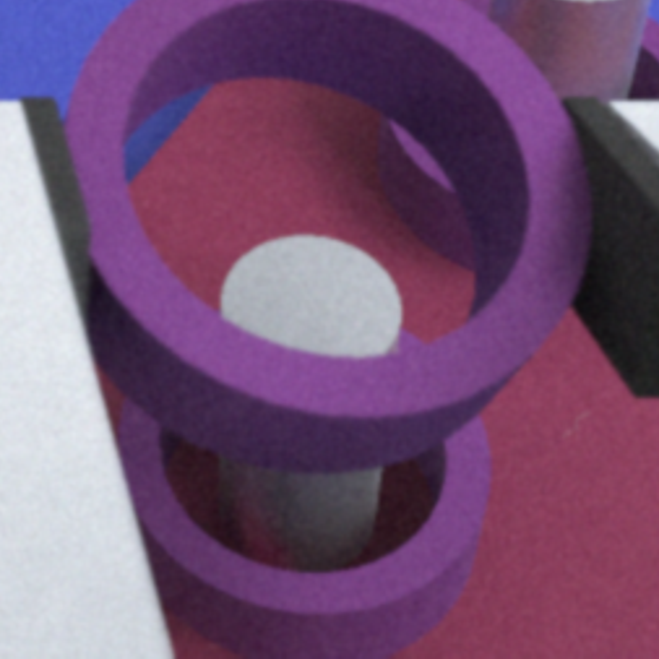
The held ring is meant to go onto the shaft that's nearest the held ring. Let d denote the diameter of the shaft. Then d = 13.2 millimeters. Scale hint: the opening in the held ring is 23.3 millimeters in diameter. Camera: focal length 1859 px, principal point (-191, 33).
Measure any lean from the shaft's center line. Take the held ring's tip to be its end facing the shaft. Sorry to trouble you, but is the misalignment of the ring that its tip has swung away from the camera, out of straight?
Yes
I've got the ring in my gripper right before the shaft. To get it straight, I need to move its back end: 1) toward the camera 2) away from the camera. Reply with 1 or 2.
2
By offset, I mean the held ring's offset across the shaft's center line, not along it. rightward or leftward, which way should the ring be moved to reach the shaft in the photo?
rightward
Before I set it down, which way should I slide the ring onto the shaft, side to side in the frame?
Right
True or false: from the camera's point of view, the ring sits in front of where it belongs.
True
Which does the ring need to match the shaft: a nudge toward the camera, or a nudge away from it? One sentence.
It needs a nudge away from the camera.
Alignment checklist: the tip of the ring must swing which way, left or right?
right
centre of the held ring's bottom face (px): (286, 240)
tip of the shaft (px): (310, 305)
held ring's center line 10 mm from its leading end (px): (324, 167)
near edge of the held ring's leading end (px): (260, 469)
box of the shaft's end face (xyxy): [221, 236, 400, 379]
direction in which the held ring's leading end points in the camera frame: [0.00, 0.51, 0.86]
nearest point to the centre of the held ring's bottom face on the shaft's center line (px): (325, 90)
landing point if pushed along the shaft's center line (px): (275, 447)
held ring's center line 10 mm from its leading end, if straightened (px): (291, 136)
